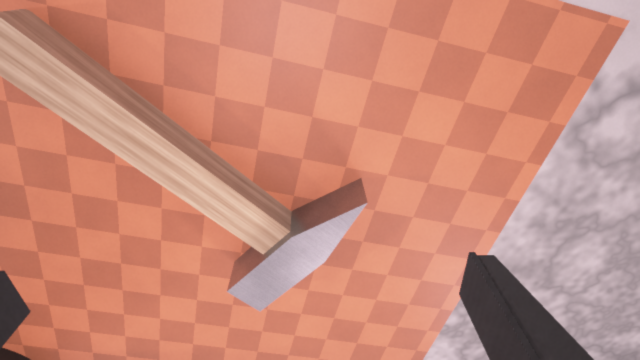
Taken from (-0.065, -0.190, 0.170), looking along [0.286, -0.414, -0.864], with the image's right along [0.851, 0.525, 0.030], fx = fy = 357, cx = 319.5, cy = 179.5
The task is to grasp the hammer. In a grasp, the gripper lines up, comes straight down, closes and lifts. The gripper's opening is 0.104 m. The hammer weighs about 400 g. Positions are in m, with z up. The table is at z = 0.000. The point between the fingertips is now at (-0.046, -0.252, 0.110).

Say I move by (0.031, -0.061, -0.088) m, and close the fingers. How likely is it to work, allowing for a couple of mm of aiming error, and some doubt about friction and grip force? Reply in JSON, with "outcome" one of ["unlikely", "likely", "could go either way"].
{"outcome": "could go either way"}

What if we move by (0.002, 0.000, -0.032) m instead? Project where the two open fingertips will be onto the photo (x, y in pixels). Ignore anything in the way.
(96, 213) and (428, 200)

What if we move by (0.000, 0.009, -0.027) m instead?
(89, 199) and (450, 185)

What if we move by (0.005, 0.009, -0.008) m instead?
(69, 249) and (491, 233)
